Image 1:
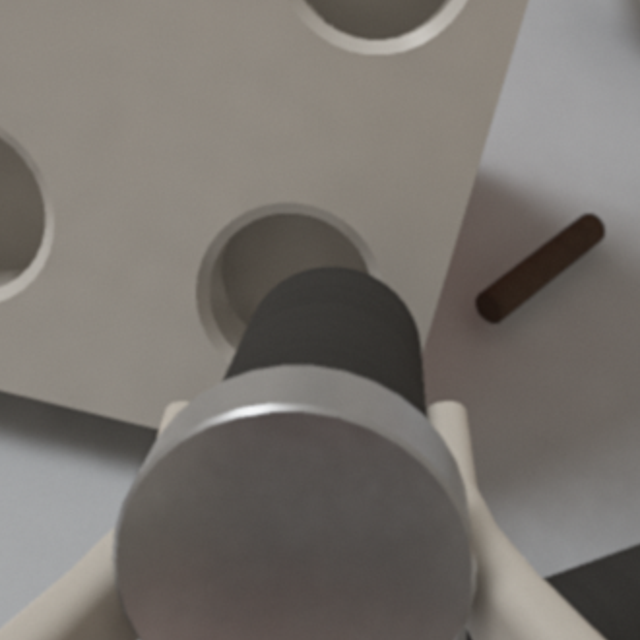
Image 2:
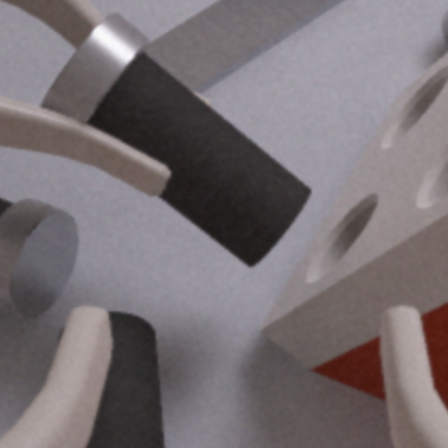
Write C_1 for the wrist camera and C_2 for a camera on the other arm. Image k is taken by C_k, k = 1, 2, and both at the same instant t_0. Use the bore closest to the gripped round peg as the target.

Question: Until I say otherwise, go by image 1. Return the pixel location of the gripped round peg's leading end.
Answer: (333, 353)
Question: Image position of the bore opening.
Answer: (290, 298)
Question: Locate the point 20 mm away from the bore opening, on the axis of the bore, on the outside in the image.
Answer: (281, 330)
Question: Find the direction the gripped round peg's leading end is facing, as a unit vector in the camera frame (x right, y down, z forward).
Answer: [0.02, -0.41, 0.91]
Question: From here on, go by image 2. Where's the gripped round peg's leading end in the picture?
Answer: (280, 228)
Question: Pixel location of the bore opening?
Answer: (341, 237)
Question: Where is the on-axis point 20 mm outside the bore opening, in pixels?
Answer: (288, 194)
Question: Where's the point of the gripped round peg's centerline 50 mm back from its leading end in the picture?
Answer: (136, 114)
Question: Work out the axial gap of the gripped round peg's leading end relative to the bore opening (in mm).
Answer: 16.3 mm
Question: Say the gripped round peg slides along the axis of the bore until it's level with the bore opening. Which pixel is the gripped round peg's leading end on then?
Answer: (324, 263)
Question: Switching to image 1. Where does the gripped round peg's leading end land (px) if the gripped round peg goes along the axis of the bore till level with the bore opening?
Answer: (336, 326)
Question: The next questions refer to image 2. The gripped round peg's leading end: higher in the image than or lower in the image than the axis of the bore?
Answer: lower
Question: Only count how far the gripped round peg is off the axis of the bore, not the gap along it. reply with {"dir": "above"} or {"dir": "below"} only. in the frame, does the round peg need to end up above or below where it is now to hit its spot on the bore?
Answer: {"dir": "above"}
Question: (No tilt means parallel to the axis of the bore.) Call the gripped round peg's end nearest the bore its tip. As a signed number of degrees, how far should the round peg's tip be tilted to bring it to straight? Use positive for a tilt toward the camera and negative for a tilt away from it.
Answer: -2°
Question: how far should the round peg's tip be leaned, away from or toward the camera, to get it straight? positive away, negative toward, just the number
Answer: +2°
